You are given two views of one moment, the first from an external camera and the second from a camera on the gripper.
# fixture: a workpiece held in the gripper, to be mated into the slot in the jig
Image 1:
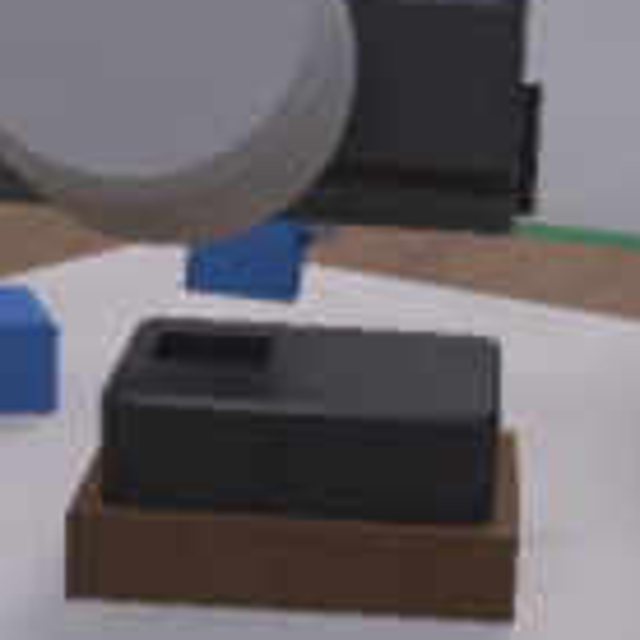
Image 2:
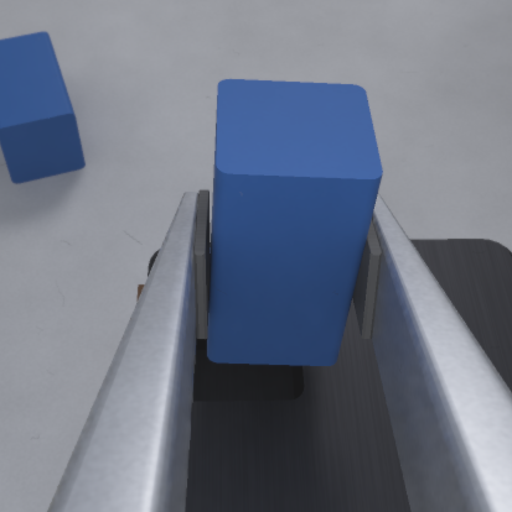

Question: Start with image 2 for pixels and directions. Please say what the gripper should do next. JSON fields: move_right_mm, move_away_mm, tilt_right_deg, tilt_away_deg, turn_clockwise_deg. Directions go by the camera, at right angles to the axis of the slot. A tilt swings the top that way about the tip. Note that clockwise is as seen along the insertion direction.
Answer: {"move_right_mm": -6.1, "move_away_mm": 1.5, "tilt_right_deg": -3, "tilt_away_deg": -5, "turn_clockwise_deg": -1}
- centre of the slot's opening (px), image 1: x=213, y=347
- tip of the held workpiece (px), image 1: x=243, y=290
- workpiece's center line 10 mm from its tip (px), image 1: x=247, y=243
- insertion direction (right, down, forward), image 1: [-0.07, 0.95, 0.31]
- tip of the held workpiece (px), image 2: x=270, y=313
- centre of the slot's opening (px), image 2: x=237, y=344
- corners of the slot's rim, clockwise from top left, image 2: x=176, y=294, x=296, y=292, x=305, y=399, x=171, y=401
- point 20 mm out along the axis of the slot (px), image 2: x=237, y=283
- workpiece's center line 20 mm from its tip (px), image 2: x=281, y=235
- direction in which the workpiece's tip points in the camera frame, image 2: [-0.05, 0.71, 0.71]
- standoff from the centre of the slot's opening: 13.0 mm
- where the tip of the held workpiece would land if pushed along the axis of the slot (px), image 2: x=268, y=352
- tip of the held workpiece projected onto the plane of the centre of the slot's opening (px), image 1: x=241, y=351
